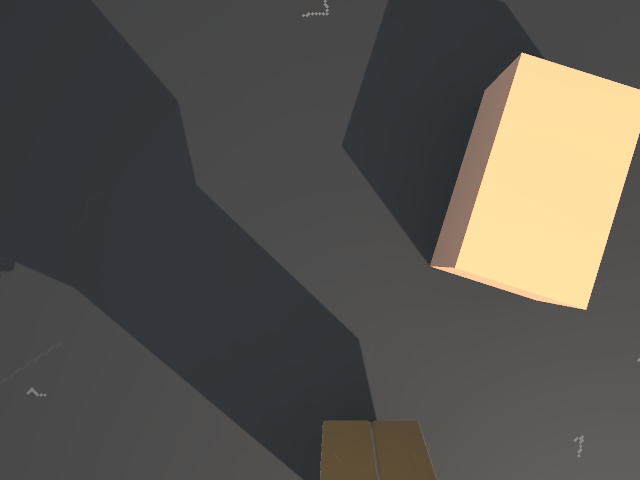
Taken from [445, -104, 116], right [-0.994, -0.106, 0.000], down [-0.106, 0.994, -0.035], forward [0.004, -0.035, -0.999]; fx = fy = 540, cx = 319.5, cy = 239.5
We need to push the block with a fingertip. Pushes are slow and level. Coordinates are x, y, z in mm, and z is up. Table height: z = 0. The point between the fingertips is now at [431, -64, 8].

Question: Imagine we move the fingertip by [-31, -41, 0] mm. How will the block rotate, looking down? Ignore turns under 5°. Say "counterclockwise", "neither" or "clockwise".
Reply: counterclockwise
